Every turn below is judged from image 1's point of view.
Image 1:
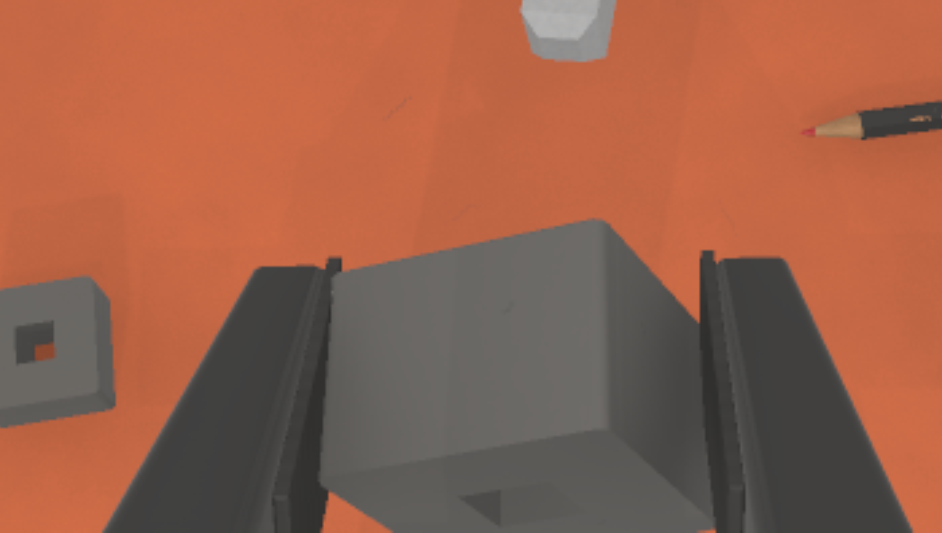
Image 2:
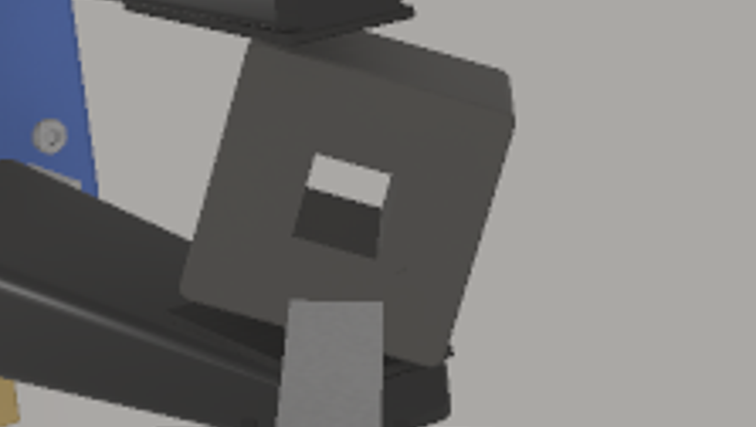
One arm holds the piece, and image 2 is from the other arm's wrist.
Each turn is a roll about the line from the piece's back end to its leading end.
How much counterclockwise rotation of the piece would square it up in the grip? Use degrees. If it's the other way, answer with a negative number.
-23
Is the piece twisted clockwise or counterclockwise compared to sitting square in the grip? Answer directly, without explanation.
Counterclockwise
